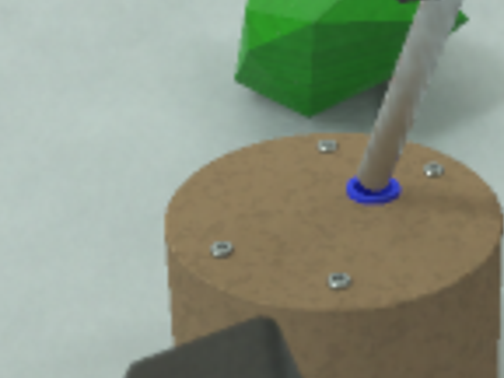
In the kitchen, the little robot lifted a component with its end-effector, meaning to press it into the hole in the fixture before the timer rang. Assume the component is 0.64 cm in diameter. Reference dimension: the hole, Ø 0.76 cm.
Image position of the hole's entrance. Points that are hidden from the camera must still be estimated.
[373, 186]
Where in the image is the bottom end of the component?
[373, 176]
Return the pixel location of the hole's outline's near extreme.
[373, 196]
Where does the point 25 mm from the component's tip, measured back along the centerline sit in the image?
[404, 97]
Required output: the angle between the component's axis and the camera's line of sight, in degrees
37
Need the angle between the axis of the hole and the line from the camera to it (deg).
60
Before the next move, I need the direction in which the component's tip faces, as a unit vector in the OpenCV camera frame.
[-0.16, 0.65, 0.74]
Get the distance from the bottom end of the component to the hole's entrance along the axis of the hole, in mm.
3.6
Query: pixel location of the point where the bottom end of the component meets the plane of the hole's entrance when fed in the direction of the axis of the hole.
[373, 193]
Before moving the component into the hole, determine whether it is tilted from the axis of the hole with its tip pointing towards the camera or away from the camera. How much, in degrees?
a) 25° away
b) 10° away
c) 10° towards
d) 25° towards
a
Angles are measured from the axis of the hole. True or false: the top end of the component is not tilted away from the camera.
True
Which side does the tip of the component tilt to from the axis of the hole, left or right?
Left
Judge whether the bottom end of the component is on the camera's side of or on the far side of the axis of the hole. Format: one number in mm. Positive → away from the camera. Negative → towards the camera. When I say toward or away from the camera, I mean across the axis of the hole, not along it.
-2.6
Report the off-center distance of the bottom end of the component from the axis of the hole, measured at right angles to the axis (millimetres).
2.6
